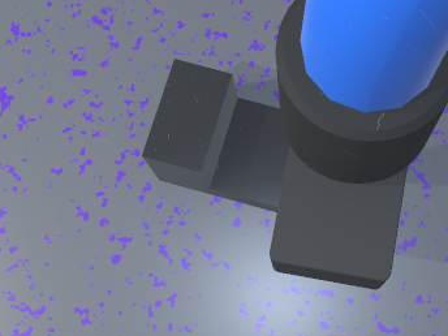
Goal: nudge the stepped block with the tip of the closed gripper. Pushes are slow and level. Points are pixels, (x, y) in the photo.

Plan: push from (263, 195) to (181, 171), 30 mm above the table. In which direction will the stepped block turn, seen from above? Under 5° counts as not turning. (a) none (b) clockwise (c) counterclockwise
b

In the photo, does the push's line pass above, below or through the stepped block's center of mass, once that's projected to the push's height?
Below it

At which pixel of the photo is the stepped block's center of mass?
(215, 137)

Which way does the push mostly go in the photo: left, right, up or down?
left
